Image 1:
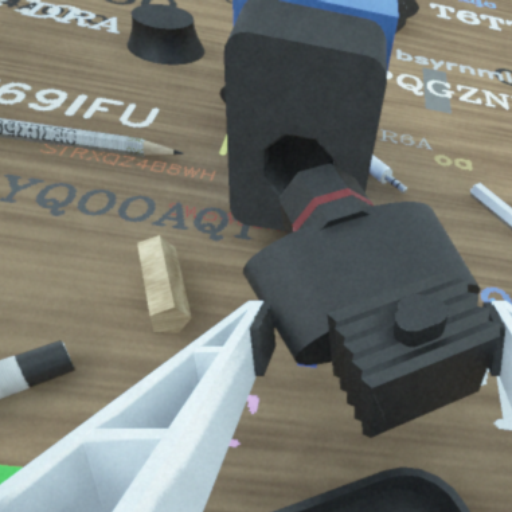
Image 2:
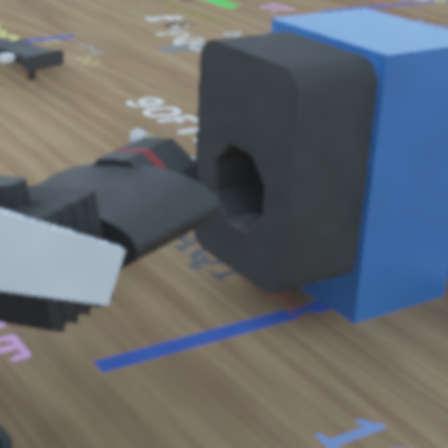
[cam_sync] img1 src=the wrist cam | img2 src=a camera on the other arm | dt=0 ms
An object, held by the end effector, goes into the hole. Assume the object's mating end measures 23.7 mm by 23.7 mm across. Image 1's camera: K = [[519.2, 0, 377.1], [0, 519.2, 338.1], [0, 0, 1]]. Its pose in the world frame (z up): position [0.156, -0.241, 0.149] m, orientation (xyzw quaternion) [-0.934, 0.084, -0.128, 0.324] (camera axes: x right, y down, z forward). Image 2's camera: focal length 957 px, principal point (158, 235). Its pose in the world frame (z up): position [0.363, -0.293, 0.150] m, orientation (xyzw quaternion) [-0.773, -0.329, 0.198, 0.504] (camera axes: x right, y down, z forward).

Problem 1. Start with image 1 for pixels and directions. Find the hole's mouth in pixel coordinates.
(298, 170)

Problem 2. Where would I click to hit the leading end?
(317, 199)

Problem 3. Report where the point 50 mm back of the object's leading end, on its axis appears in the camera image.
(390, 321)

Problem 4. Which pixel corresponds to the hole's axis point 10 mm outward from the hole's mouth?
(295, 186)

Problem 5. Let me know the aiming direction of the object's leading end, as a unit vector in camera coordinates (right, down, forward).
[-0.43, -0.75, 0.50]

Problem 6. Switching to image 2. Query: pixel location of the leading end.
(165, 177)

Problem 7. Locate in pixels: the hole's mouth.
(238, 188)

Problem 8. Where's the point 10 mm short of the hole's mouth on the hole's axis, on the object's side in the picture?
(211, 194)

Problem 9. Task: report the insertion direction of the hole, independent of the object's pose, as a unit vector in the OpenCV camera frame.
[0.86, -0.19, 0.47]

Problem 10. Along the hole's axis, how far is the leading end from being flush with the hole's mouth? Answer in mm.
31 mm

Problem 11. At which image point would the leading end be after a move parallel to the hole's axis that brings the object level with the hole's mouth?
(255, 160)

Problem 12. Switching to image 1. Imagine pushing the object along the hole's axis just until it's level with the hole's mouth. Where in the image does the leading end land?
(324, 143)

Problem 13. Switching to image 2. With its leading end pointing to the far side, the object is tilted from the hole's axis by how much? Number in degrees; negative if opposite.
23.5

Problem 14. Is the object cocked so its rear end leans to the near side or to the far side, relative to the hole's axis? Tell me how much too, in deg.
Near side, 23.5°

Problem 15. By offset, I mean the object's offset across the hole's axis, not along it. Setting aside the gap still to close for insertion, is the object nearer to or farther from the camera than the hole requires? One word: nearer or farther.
nearer

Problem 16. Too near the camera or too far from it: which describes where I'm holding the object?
Too near the camera.

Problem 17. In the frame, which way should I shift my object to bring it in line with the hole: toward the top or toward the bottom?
bottom
